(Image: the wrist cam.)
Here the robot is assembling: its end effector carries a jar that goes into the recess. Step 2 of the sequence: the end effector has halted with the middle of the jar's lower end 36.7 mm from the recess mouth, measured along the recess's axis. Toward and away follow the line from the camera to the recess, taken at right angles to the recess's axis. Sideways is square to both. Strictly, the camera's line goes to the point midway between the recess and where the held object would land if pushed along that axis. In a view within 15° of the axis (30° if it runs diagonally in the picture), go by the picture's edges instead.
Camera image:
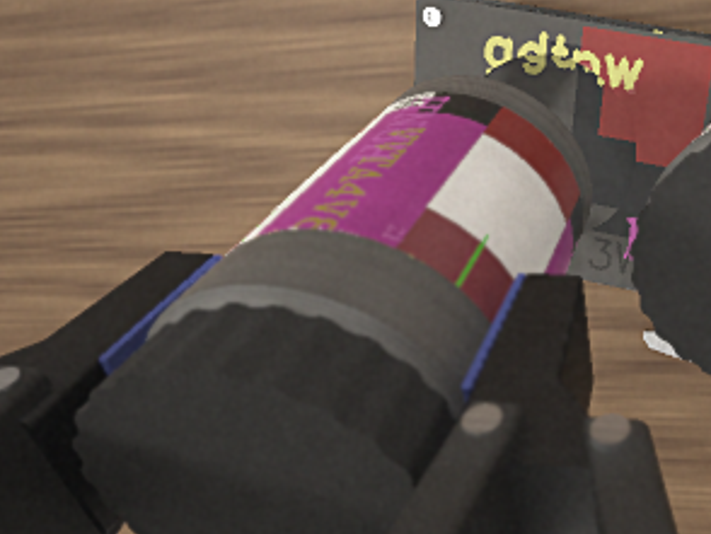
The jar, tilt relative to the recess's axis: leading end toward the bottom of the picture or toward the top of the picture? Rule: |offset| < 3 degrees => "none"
Up
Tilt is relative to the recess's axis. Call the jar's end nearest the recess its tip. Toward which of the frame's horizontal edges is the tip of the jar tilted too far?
Toward the top edge
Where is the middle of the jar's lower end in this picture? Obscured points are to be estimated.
[486, 176]
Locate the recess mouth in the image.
[546, 149]
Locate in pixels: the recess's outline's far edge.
[471, 184]
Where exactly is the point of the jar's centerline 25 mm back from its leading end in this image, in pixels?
[444, 237]
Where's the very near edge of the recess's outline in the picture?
[626, 111]
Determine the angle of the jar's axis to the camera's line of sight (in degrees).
36
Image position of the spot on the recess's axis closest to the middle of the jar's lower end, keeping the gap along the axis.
[487, 177]
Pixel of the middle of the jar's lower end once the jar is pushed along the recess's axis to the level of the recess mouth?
[545, 148]
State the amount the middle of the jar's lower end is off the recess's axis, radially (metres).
0.0004
